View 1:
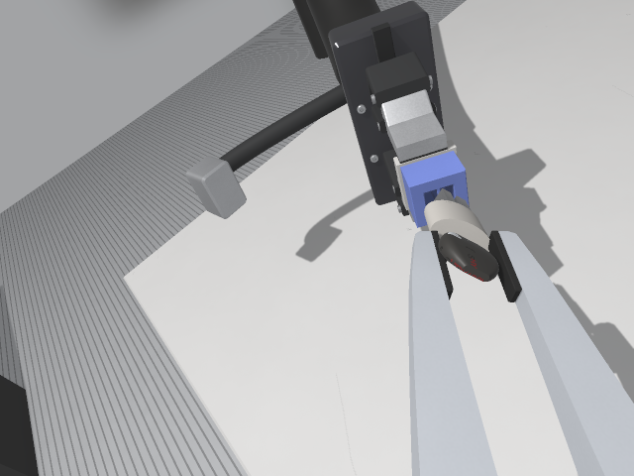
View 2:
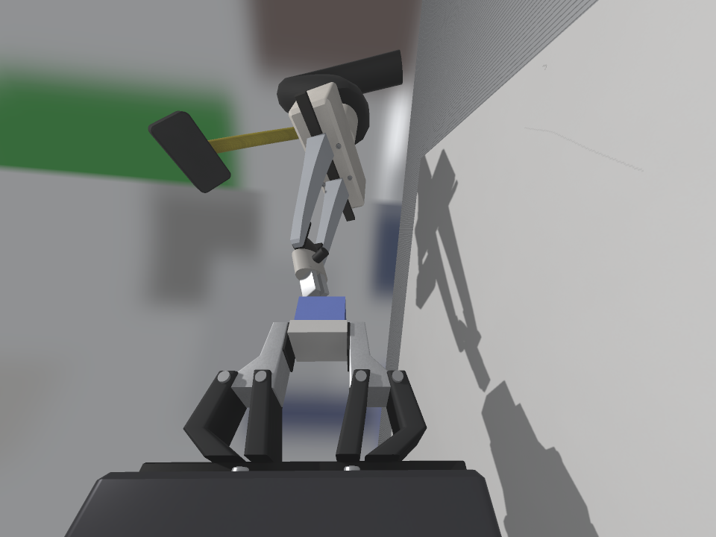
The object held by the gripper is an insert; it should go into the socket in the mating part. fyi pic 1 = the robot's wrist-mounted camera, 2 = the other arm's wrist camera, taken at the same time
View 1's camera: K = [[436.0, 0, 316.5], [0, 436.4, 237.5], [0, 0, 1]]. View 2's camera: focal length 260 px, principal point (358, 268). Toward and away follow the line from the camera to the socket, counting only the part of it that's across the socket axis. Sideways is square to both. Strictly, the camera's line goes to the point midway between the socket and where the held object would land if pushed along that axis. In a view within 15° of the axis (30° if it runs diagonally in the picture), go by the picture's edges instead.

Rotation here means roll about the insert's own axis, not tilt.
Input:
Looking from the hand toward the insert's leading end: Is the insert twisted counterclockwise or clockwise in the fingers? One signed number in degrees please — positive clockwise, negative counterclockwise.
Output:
26
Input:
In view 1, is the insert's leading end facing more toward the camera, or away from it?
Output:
Away
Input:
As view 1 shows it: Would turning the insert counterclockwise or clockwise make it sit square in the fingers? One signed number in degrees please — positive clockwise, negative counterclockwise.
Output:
-26
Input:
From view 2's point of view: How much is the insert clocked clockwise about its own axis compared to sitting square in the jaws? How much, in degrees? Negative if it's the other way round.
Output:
-26
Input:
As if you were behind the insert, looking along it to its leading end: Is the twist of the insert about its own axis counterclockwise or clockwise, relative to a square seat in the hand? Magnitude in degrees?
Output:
Clockwise, 26°
